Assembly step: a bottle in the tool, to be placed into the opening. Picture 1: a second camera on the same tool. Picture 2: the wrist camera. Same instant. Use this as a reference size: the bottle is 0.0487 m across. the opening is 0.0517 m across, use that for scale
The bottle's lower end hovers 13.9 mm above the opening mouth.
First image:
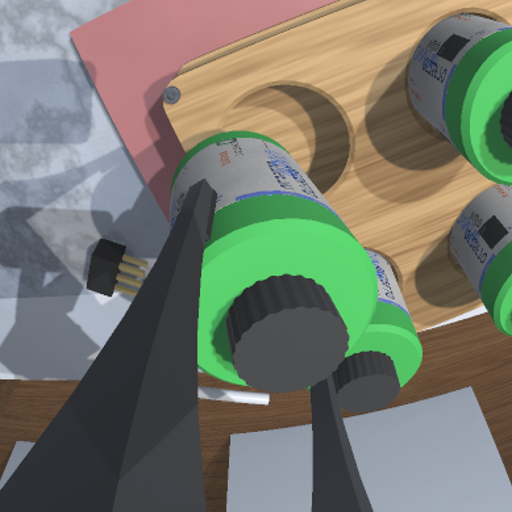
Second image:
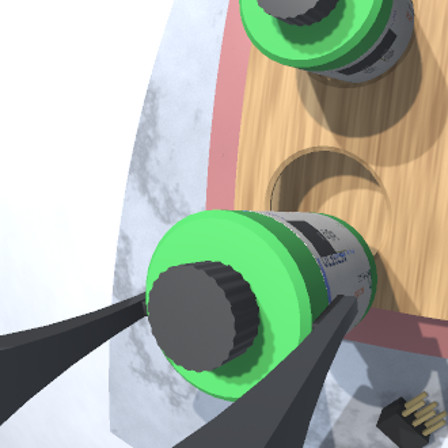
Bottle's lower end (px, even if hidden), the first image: (236, 192)
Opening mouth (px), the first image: (284, 150)
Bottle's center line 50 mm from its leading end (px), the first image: (260, 262)
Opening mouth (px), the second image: (325, 214)
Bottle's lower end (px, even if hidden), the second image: (317, 275)
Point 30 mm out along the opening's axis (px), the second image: (296, 231)
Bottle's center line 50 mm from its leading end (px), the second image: (260, 295)
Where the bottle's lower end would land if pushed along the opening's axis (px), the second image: (328, 264)
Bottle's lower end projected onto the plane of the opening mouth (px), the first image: (238, 176)

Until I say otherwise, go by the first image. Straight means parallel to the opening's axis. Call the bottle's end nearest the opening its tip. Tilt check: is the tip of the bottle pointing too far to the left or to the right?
left

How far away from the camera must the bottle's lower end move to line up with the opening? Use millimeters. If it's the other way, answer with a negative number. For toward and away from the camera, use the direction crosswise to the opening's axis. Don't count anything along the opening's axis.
-11.2

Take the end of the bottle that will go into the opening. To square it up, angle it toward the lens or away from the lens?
Toward the lens

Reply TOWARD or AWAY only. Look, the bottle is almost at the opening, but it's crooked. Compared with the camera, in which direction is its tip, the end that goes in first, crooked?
AWAY

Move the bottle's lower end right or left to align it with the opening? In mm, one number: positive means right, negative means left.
18.2
